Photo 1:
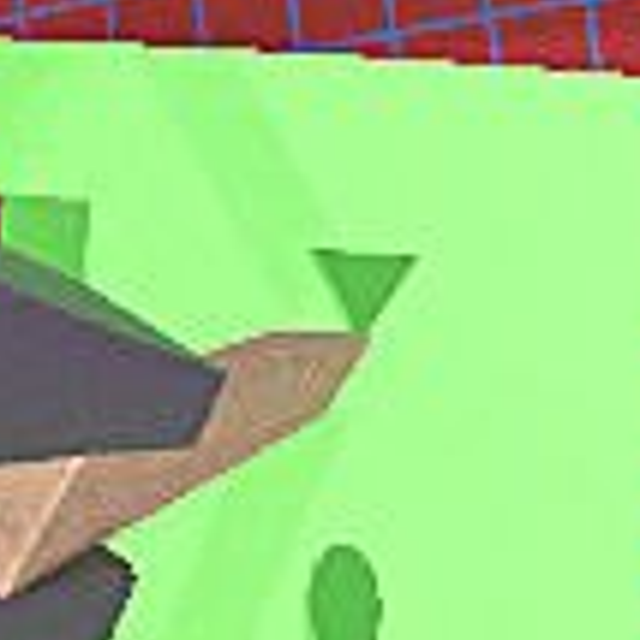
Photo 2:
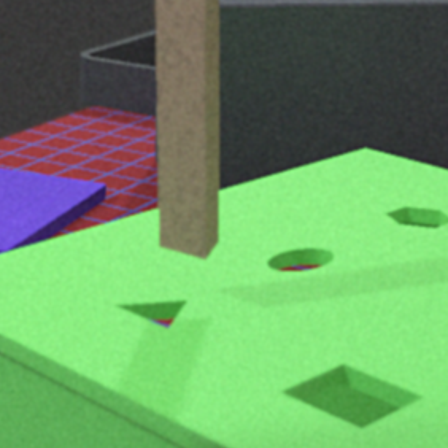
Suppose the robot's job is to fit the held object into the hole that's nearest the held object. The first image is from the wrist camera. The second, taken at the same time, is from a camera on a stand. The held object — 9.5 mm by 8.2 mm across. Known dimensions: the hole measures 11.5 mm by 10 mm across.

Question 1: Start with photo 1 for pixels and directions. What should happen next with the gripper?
Tilt the held object's rear end 3 deg away from the camera, pivoting on its leading end. Move the held object 6.4 mm up in the image and 2.6 mm towards the camera. Then guide it straight in.
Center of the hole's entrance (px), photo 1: (360, 285)
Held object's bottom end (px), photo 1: (326, 359)
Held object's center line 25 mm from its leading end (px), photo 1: (264, 386)
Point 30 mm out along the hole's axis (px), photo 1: (270, 298)
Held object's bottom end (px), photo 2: (194, 249)
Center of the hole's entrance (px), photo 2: (156, 311)
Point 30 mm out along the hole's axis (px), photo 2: (162, 114)
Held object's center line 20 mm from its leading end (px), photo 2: (193, 117)
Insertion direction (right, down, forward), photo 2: [-0.01, 0.95, 0.31]
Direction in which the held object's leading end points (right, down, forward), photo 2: [0.02, 0.97, 0.26]
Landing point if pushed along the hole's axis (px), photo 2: (192, 300)
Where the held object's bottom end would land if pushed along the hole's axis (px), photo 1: (348, 353)
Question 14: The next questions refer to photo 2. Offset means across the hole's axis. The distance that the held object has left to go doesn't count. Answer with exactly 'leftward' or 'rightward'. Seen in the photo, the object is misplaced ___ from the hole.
rightward
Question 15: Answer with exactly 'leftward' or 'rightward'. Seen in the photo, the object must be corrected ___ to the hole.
leftward
